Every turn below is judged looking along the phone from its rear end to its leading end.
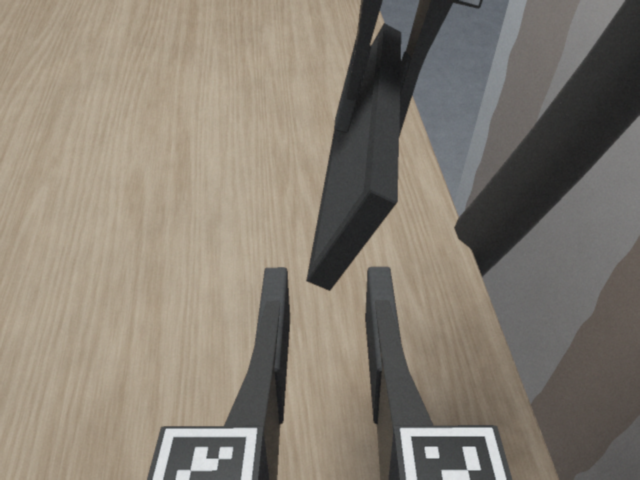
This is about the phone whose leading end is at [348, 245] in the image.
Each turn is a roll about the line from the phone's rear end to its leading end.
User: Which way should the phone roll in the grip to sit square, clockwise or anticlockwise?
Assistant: clockwise
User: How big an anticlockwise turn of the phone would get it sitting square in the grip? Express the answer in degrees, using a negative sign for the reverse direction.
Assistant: -13
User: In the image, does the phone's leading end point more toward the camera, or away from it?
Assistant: toward
